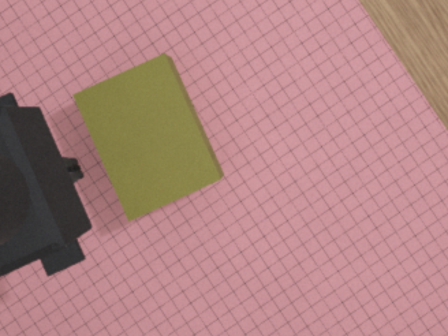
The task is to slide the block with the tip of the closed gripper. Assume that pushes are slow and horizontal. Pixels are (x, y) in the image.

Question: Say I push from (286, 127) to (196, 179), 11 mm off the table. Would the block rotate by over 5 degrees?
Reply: Yes.
